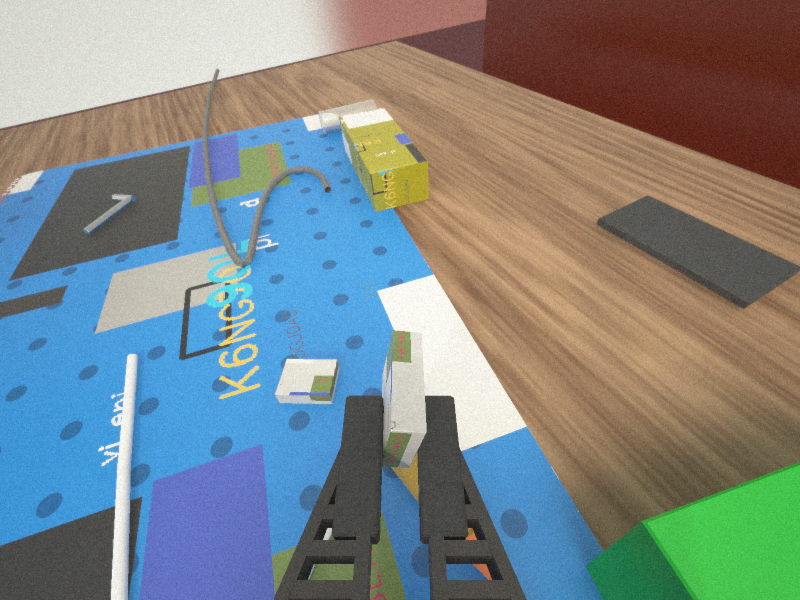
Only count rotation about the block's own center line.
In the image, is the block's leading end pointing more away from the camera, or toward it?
away
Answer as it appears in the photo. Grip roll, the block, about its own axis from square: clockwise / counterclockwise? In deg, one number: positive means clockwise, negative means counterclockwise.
9
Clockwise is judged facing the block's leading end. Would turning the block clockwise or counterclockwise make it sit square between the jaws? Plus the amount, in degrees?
9 deg clockwise
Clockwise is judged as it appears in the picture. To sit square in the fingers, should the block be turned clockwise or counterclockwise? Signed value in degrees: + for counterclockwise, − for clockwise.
9
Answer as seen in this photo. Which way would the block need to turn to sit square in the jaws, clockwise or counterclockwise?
counterclockwise
